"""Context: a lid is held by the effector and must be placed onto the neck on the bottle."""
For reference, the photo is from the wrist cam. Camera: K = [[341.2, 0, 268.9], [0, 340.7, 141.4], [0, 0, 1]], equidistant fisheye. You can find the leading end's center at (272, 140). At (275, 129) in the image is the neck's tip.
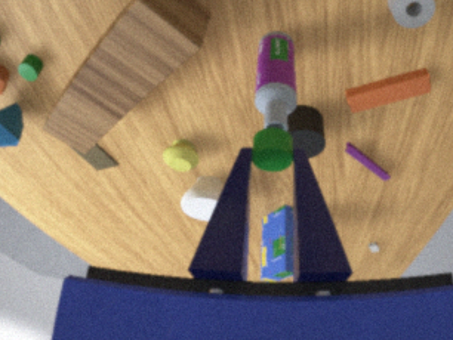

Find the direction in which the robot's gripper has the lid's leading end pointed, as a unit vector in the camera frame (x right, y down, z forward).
[0.02, -0.78, 0.62]
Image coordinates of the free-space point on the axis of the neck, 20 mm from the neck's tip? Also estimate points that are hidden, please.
(275, 163)
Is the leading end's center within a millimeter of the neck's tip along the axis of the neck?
no
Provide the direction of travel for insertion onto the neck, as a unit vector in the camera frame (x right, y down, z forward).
[0.02, -0.78, 0.62]
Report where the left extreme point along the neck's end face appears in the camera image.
(263, 129)
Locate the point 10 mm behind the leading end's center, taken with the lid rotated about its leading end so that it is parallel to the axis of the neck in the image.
(272, 158)
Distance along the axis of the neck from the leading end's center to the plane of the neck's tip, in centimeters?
1.04 cm
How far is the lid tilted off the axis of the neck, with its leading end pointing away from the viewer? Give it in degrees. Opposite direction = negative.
0
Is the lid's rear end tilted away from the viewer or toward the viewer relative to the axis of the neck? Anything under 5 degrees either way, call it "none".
none
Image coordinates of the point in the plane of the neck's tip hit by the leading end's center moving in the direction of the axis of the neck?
(273, 123)
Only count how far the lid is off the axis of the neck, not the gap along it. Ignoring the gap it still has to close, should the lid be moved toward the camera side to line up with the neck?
No
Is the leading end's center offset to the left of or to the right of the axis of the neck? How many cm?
left, 0.13 cm
